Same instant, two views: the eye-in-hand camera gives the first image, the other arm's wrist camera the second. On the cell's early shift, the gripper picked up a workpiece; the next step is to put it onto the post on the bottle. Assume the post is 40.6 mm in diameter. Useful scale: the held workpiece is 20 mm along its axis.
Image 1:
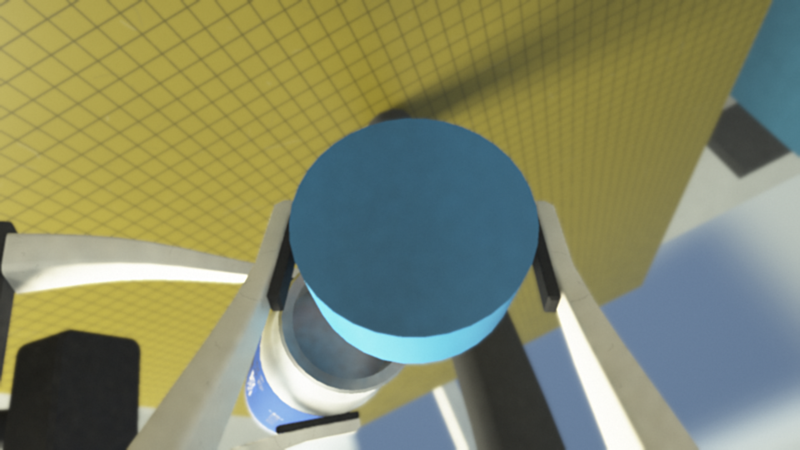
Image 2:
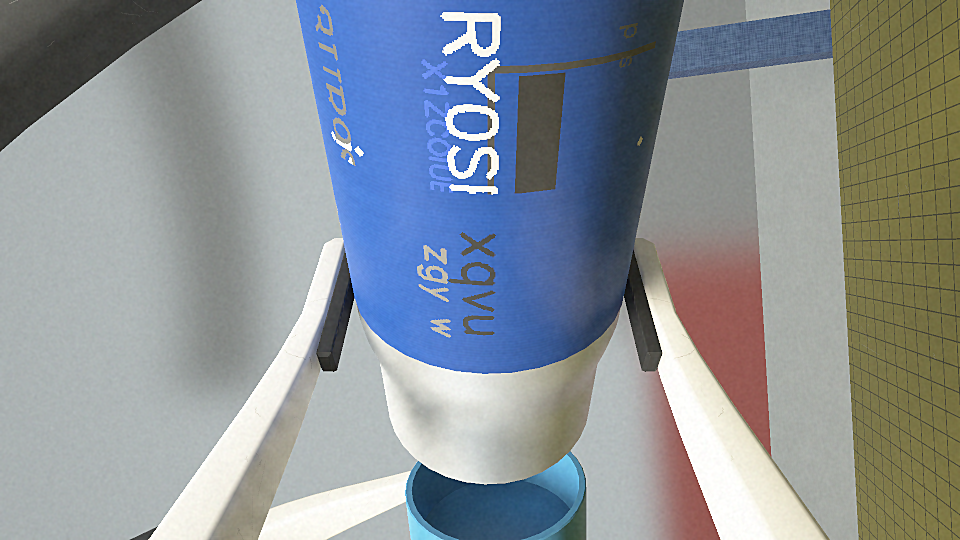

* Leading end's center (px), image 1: (413, 258)
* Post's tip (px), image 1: (351, 318)
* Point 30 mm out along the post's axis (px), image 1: (383, 281)
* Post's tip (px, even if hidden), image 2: (488, 394)
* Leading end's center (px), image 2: (495, 479)
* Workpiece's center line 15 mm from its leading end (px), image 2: (498, 526)
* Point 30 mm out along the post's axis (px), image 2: (488, 475)
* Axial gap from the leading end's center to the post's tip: 39 mm
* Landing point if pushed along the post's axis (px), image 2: (496, 378)
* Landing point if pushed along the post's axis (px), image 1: (365, 311)
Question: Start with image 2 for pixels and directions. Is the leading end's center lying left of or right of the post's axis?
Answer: Right
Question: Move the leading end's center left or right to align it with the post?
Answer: Left
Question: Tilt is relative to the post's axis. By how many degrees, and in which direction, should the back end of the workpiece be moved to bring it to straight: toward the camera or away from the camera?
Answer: 21°, away from the camera
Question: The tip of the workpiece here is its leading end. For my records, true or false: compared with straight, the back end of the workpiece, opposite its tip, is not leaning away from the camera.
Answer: True
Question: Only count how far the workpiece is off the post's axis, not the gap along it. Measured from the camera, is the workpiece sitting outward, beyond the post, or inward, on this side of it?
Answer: Outward
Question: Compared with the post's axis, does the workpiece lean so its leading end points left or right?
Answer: Left
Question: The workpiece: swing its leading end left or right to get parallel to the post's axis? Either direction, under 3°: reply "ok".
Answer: Right
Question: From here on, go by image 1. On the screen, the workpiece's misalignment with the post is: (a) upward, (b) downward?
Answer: (a) upward
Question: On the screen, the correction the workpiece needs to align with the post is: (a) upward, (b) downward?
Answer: (b) downward
